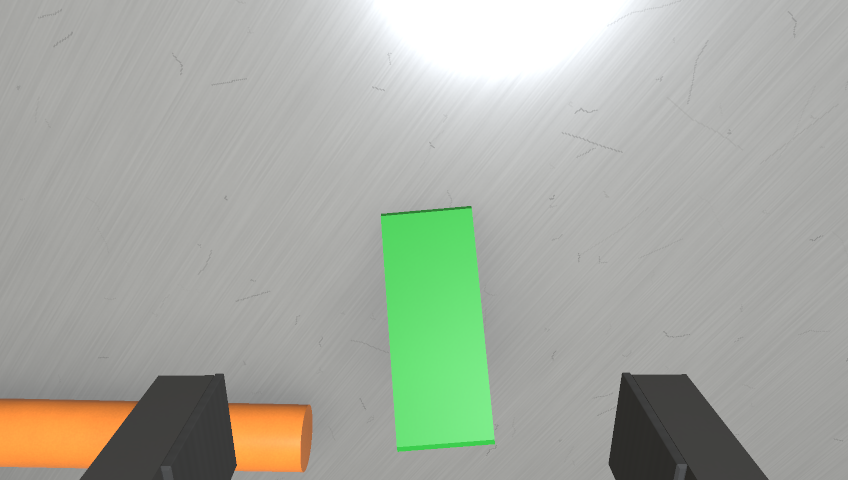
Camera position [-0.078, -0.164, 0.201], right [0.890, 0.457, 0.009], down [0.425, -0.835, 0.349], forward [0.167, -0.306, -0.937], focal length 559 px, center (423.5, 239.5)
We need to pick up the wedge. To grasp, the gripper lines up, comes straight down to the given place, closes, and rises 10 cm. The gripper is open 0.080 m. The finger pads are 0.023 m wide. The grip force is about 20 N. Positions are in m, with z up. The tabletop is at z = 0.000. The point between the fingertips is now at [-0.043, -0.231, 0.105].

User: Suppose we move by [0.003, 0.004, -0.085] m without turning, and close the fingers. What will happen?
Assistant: The fingers miss it, and close on air.
